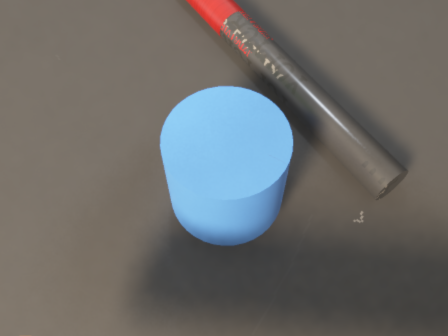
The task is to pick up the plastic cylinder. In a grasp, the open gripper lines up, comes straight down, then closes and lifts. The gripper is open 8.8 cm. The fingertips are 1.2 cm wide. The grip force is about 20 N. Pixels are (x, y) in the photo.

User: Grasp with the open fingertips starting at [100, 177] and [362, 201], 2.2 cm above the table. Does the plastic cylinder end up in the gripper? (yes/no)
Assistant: yes
